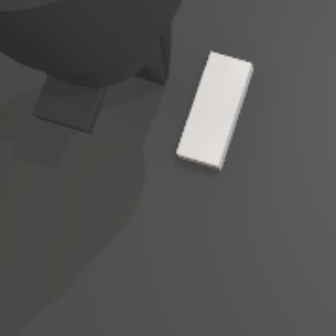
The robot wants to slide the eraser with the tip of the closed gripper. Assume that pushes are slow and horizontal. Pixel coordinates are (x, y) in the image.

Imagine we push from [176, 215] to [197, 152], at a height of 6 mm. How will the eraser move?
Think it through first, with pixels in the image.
In the image, it goes mostly up.
The center of mass is at [215, 110].
The push's line passes through the center of mass.
Pushing up, through the center of mass, slides it with almost no turn.
Answer: It slides along with almost no turn.
